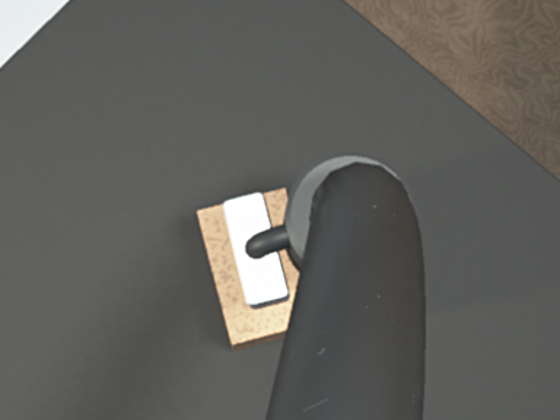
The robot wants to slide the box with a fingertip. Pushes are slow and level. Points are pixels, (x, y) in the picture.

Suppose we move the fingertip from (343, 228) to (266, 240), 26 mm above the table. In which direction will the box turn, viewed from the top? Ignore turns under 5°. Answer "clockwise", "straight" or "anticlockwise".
anticlockwise
